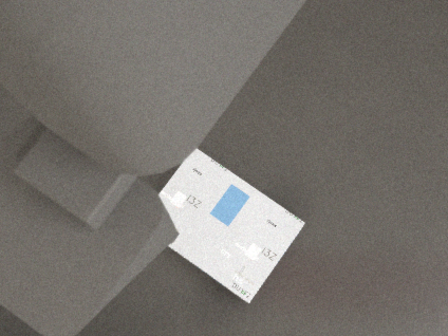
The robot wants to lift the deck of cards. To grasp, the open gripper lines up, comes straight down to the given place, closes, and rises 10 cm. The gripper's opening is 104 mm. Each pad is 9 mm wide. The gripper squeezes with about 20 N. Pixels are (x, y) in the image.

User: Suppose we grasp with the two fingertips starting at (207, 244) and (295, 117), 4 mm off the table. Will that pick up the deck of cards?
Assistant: No.
